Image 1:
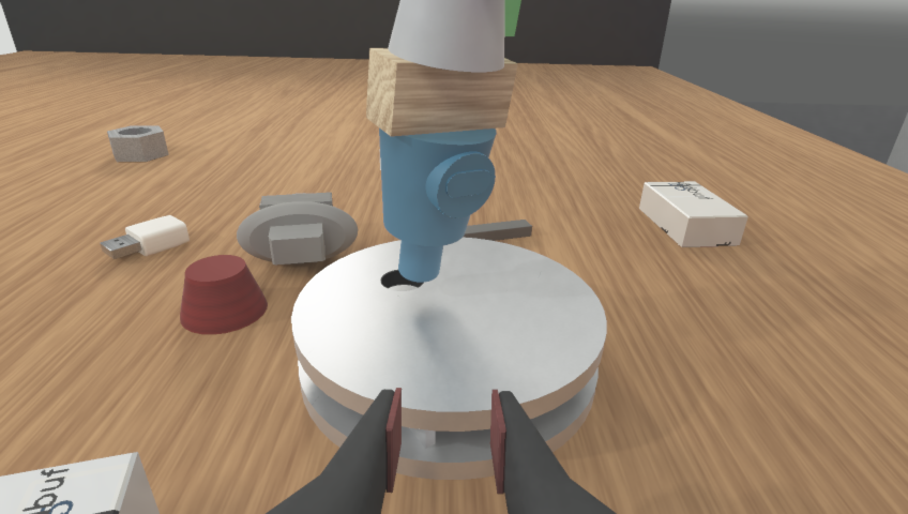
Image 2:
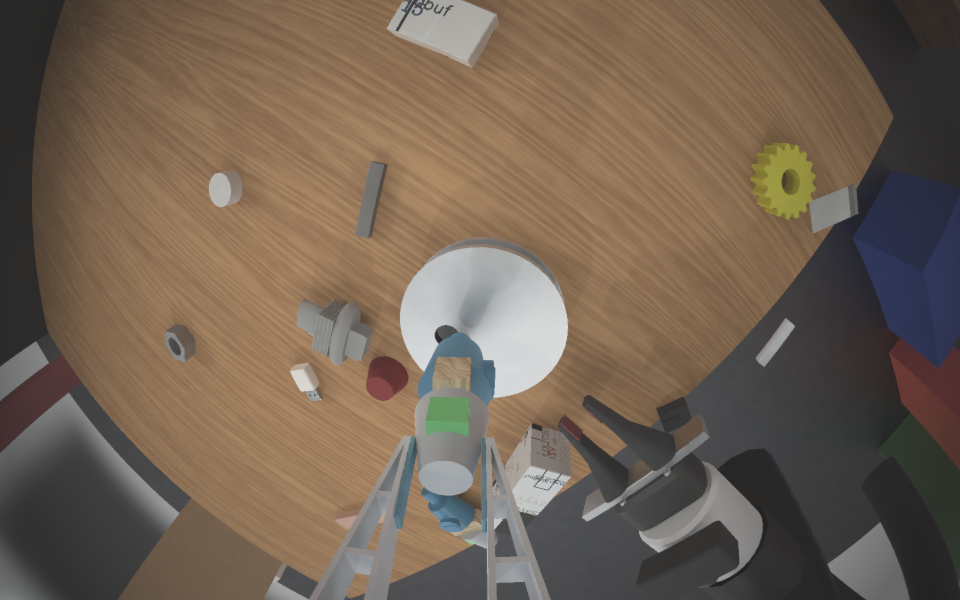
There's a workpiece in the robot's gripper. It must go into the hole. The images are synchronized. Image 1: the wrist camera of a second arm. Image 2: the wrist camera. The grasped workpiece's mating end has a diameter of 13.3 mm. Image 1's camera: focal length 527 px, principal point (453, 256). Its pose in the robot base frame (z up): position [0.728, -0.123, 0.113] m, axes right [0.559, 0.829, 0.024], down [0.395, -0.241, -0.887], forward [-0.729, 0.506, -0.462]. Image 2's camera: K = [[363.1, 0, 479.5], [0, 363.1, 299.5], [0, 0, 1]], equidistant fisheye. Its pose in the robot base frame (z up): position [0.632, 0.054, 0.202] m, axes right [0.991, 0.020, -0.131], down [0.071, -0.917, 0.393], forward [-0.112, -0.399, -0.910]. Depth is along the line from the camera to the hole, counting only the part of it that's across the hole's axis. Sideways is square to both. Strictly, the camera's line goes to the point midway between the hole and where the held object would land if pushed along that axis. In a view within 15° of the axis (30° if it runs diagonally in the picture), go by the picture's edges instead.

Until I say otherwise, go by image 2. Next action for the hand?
Swing the workpiece's back end 6 degrees to the left and 6 degrees further from the camera, pivoting on its leading end. Move the workpiece 8 mm to the left and 4 mm further from the camera. Then push it straight in.
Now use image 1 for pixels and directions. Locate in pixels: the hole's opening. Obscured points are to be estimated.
(402, 279)
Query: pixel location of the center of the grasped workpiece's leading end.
(418, 270)
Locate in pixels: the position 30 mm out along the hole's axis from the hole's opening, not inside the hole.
(400, 196)
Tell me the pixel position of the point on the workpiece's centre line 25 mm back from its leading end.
(427, 201)
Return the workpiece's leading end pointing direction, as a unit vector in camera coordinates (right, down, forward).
[-0.14, 0.84, 0.52]
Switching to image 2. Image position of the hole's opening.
(447, 336)
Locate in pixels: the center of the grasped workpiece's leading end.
(459, 342)
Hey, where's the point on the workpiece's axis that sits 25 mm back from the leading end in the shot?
(457, 365)
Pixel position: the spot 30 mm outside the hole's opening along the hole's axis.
(434, 364)
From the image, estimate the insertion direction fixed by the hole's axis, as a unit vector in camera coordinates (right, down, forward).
[0.13, -0.39, 0.91]
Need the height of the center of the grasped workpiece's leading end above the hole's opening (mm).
7
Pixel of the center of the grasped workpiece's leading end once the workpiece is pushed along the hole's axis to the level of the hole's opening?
(462, 336)
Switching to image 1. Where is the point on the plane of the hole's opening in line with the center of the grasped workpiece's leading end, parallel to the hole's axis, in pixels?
(418, 290)
